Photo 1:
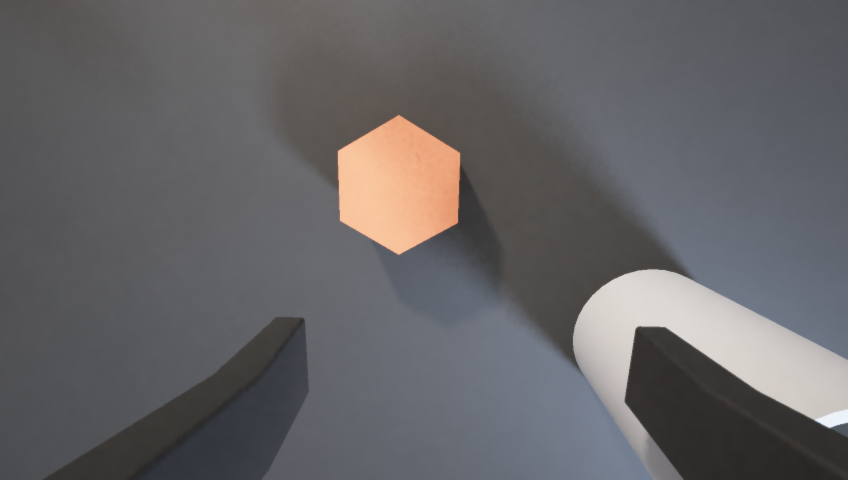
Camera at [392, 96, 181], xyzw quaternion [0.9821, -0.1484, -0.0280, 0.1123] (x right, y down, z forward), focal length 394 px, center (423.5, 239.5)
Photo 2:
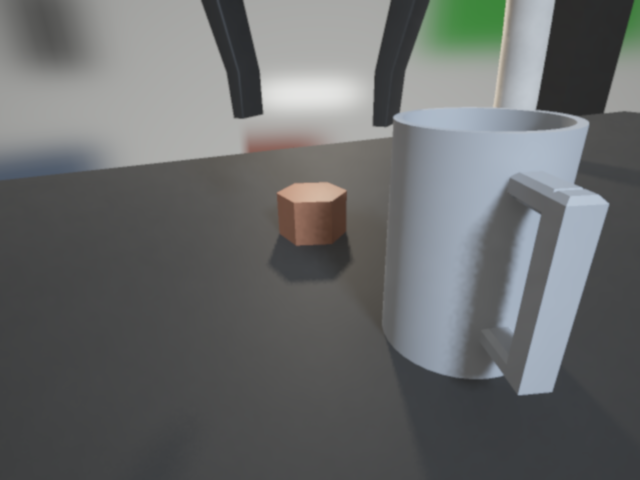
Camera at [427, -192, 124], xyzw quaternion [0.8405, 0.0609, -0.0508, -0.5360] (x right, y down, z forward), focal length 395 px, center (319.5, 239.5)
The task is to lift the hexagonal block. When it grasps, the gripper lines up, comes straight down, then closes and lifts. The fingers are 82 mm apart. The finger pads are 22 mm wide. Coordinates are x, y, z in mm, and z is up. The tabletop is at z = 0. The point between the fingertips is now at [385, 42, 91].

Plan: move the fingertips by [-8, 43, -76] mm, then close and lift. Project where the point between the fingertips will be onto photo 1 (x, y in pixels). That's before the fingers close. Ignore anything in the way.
[405, 182]

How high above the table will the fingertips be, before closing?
15 mm

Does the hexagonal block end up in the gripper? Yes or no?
Yes
